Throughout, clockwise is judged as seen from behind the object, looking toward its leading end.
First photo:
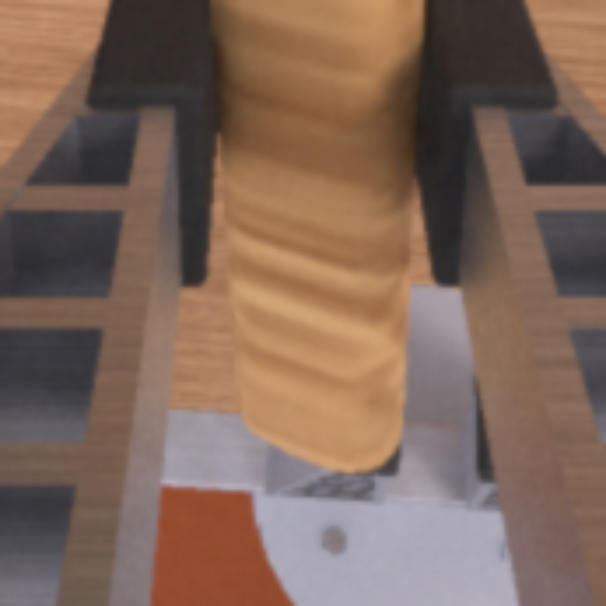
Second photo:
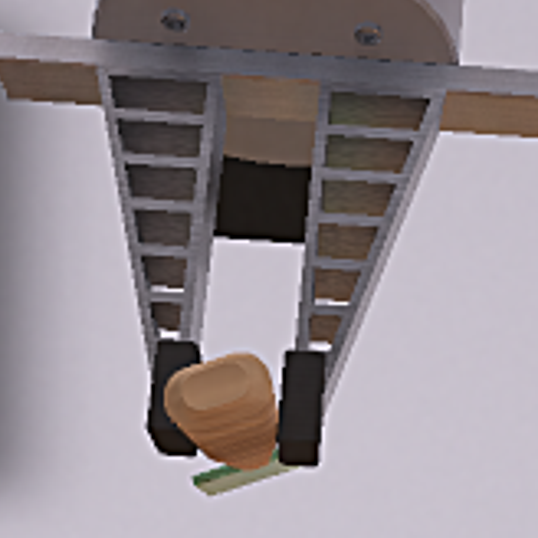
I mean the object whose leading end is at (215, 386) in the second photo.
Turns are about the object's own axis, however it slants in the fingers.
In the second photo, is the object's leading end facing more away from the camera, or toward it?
Toward
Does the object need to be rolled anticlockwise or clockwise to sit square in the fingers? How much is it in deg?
Anticlockwise, 23°
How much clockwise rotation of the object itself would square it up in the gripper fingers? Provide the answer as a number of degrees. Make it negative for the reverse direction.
-23
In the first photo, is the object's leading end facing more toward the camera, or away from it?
Away
